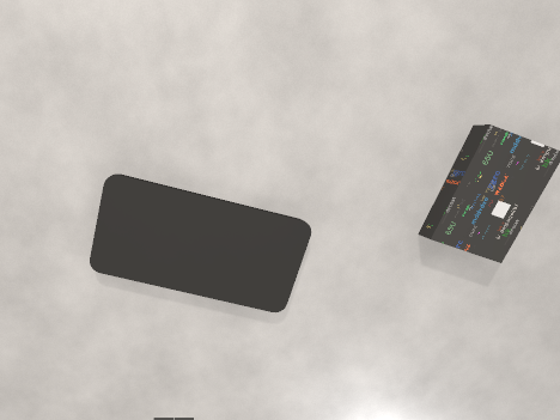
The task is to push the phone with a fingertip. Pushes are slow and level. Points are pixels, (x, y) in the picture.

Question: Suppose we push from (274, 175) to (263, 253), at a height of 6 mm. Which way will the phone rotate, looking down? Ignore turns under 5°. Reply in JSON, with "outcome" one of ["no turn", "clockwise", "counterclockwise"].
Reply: {"outcome": "clockwise"}
